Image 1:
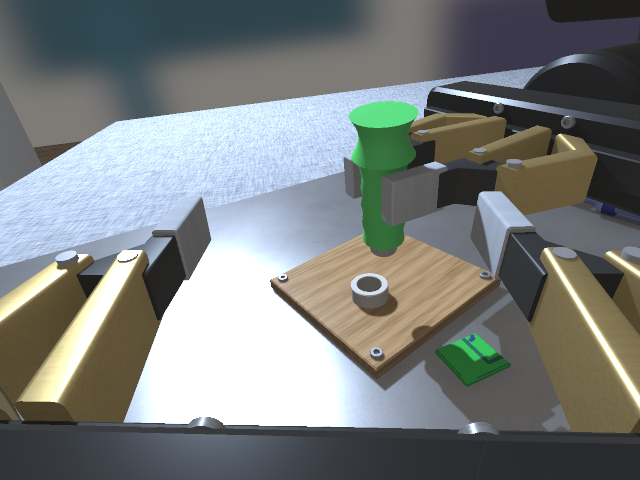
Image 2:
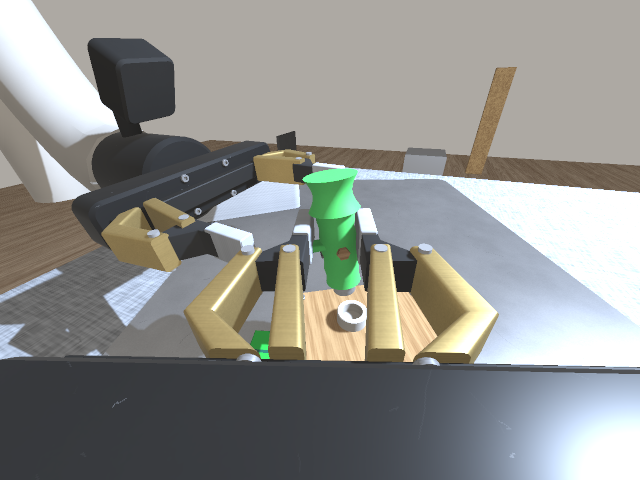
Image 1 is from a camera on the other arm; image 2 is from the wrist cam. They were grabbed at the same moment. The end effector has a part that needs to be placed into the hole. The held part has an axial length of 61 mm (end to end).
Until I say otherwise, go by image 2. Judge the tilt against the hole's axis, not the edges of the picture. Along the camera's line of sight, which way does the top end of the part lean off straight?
Away from the camera
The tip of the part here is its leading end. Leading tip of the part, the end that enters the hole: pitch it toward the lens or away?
Away
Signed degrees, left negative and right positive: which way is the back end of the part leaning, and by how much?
-8.1°
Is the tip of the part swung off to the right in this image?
Yes.
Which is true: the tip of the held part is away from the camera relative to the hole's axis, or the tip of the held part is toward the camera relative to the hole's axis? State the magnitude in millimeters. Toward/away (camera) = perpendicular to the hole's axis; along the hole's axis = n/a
Toward, 5.2 mm
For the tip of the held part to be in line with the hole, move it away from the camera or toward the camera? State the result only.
Away
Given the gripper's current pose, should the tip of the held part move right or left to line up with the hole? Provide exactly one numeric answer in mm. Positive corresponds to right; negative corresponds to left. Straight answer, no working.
5.2
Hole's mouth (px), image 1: (369, 283)
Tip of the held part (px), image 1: (383, 248)
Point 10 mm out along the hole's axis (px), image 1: (368, 266)
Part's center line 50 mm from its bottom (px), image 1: (383, 144)
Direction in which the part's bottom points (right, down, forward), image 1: [0.12, 0.77, 0.63]
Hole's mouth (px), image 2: (352, 310)
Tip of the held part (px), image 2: (344, 289)
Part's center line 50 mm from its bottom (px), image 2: (333, 200)
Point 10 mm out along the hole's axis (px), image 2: (353, 298)
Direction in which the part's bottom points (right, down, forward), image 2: [0.15, 0.88, 0.45]
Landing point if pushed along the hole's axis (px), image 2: (343, 316)
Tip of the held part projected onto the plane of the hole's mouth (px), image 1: (384, 286)
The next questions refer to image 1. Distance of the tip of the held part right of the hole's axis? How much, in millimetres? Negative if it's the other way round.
6.9
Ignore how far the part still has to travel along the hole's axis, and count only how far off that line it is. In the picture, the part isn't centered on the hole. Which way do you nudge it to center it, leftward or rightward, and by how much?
Leftward, 6.9 mm
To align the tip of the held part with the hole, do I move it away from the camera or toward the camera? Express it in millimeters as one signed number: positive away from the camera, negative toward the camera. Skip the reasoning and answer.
2.4
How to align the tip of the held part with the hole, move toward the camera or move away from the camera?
Away
